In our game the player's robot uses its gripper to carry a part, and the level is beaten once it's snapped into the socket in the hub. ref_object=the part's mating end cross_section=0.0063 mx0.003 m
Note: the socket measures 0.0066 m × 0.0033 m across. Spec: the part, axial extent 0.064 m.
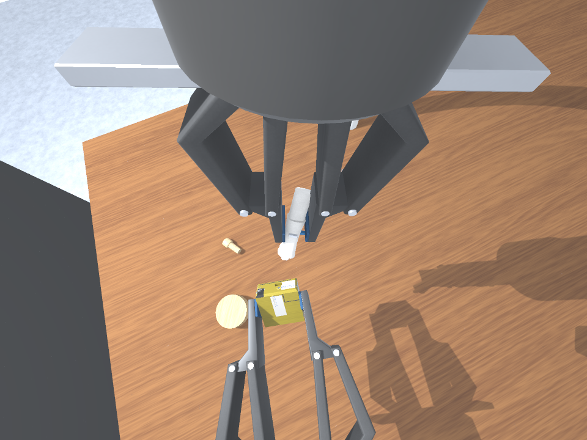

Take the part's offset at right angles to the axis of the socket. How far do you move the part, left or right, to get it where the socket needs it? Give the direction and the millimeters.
10.5 mm left

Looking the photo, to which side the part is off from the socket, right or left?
Right

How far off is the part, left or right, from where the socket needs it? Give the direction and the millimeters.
10.5 mm right

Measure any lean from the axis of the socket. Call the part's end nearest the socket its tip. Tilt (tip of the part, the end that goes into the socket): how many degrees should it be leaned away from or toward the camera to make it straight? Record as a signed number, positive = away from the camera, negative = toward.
-12°

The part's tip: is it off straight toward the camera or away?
Away, by 12°.

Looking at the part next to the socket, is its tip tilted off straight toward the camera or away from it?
Its tip is tilted off away from the camera.

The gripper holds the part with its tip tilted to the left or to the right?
The tip is tilted to the left.

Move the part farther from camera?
Yes

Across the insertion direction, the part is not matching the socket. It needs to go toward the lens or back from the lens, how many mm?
Back from the lens, 5.6 mm.

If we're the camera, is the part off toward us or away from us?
toward us
